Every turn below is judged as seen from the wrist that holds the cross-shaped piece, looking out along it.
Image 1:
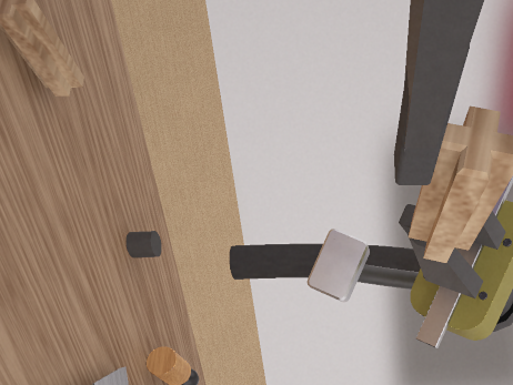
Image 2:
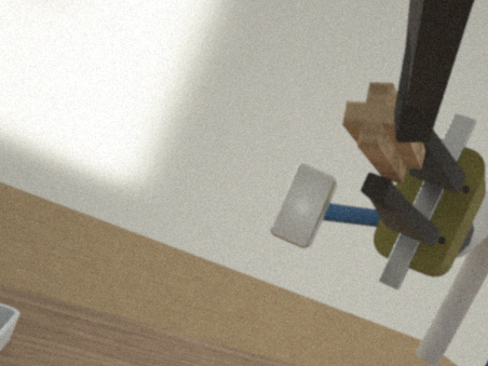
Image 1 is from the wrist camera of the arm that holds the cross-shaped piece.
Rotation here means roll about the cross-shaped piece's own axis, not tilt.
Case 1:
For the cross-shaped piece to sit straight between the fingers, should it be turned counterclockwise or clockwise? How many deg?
counterclockwise, 14 degrees
